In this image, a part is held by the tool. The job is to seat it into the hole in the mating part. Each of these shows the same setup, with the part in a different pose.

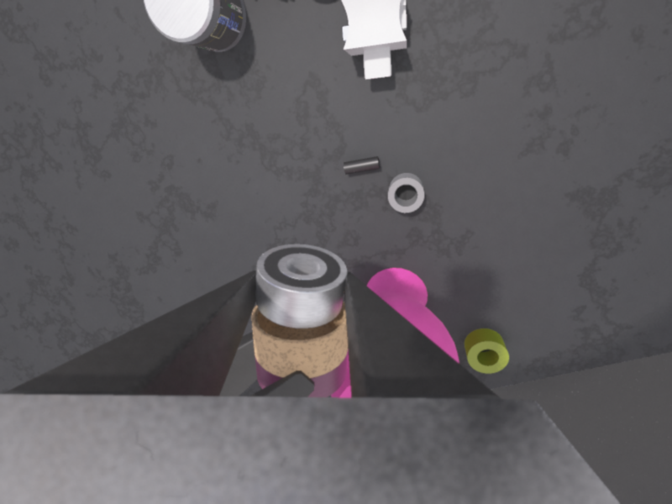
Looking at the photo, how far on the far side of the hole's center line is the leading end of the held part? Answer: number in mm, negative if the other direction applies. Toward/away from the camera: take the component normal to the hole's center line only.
2.3
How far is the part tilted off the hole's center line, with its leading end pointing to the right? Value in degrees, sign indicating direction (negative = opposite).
-5.9
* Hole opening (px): (300, 311)
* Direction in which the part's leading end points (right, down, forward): [-0.12, 0.87, 0.47]
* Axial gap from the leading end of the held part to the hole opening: 6.0 mm

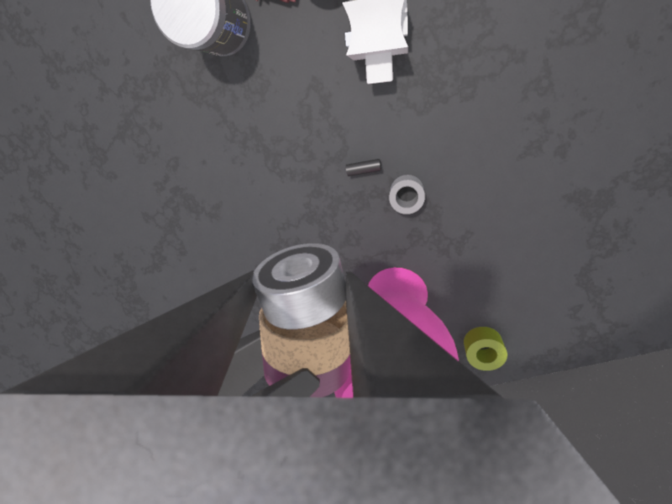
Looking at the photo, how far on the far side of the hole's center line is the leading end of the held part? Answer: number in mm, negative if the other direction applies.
-3.9
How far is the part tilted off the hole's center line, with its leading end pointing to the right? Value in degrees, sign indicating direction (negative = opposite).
13.3
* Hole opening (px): (306, 311)
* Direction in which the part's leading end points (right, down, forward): [0.21, 0.85, 0.47]
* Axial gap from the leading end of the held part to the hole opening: 10.1 mm

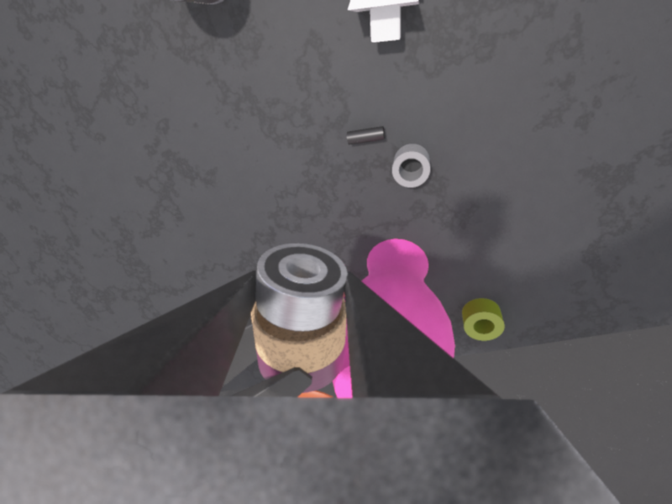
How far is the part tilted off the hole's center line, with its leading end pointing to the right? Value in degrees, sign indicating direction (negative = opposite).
-8.3
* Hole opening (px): (299, 307)
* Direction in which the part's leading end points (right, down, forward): [-0.16, 0.83, 0.53]
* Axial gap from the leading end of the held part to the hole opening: 5.7 mm

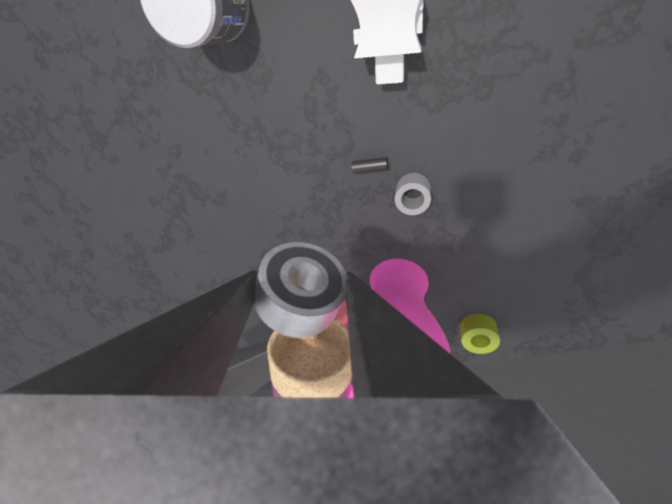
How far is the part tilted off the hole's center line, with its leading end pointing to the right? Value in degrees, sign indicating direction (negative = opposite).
-13.8
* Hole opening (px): (310, 344)
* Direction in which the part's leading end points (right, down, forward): [-0.27, 0.65, 0.71]
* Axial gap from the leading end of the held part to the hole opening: 34.4 mm
